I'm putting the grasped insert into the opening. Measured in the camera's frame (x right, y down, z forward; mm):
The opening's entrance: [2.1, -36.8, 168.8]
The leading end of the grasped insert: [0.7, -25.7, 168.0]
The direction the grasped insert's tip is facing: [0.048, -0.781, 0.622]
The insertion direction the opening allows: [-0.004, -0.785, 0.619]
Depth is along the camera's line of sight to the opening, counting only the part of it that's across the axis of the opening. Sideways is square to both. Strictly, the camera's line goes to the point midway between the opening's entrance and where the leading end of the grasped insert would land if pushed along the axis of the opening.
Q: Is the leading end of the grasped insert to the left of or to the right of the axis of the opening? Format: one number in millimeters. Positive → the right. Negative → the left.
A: -1.5

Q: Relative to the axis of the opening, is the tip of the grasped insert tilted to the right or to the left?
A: right

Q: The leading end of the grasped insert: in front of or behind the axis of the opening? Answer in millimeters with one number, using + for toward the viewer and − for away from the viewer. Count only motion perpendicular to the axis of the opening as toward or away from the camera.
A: -6.2
